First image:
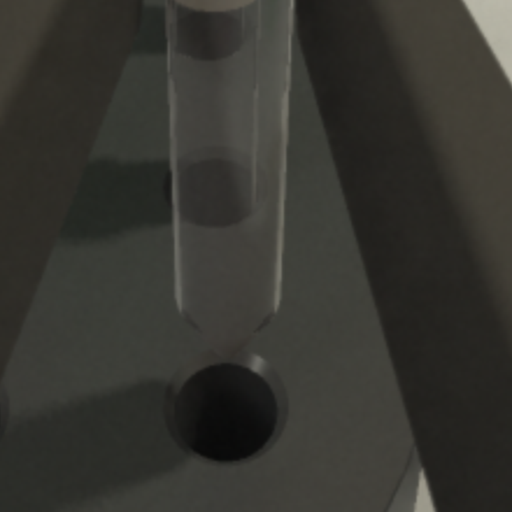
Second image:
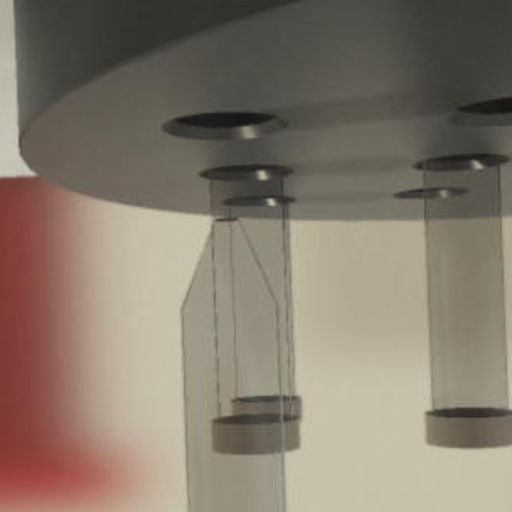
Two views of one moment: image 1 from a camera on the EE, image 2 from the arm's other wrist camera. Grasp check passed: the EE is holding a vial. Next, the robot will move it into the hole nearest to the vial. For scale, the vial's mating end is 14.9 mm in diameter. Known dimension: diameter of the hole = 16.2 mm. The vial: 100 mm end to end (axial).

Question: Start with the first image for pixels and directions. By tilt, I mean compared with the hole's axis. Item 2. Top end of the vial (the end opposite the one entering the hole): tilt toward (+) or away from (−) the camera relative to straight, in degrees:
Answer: 2°
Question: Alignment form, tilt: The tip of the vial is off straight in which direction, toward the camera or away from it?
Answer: The tip is off straight by 2° away from the camera.
